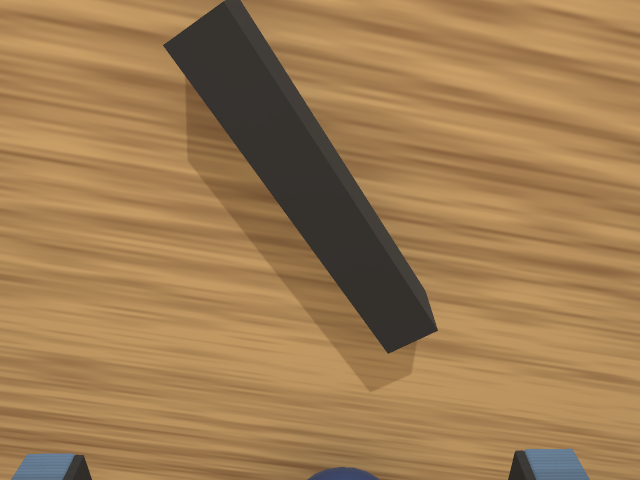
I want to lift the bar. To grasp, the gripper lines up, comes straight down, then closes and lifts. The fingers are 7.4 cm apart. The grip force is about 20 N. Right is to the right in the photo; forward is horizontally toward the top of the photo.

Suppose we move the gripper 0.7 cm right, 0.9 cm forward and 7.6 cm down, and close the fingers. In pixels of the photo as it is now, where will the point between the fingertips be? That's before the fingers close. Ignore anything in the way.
(332, 233)

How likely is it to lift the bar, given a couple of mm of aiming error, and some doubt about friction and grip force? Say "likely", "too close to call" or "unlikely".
unlikely
